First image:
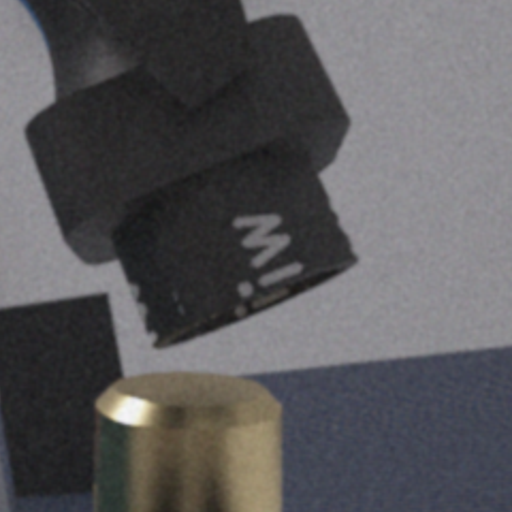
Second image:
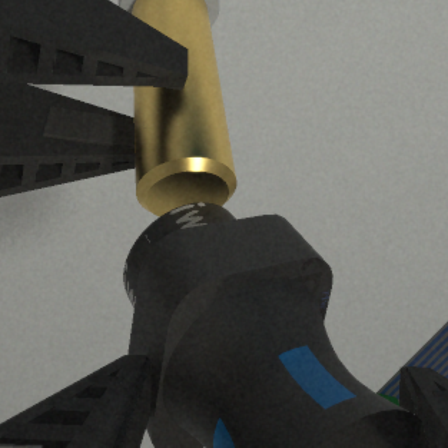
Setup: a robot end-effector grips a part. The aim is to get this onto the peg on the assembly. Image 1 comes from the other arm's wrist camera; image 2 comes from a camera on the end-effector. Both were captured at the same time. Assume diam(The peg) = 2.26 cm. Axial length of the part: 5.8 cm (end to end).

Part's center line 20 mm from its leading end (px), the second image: [224, 321]

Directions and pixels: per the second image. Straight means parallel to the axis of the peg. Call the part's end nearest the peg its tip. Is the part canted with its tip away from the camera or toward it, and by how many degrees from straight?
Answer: Tip away from the camera, 19°

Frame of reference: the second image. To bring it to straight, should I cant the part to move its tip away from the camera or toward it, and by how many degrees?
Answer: Tip toward the camera, 19°
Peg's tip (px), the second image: [187, 196]
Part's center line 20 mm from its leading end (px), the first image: [193, 161]

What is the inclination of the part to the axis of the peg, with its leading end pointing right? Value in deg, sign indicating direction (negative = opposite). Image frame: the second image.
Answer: -20
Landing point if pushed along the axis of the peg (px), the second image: [180, 218]
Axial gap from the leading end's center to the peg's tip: 9.9 mm
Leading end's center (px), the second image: [184, 257]
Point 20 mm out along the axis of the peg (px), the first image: [190, 222]
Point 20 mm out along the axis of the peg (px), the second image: [196, 282]
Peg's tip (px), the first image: [188, 387]
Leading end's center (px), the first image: [257, 306]

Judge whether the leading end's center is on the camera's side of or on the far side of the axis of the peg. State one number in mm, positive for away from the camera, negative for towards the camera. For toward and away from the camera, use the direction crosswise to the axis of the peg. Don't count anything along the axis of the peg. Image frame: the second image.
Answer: 8.1
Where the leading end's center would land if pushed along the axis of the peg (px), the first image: [256, 388]

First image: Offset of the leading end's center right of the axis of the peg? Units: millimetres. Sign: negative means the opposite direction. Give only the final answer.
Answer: 8.2

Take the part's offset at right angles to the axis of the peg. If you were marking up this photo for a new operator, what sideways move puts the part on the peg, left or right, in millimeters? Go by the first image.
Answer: Left, 8.2 mm

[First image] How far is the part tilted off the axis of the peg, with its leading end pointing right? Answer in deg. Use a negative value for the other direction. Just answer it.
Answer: 24
